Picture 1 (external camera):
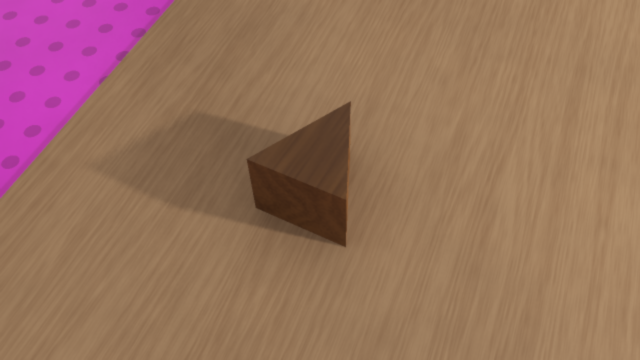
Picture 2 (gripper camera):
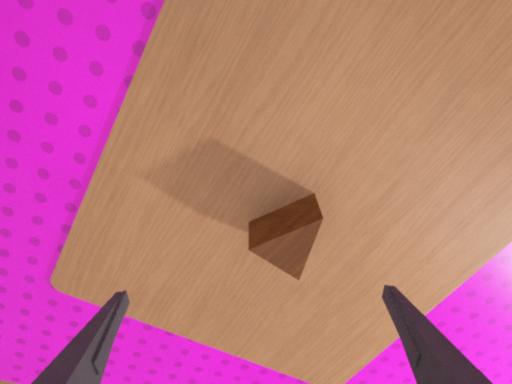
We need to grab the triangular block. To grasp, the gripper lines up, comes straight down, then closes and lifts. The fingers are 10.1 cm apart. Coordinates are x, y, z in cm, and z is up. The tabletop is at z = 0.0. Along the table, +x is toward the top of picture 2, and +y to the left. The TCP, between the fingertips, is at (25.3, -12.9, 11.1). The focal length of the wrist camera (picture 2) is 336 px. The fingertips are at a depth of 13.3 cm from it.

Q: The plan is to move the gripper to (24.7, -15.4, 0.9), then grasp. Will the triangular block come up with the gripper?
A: No

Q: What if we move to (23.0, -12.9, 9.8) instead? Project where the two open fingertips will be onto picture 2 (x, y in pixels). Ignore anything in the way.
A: (146, 311) and (364, 306)
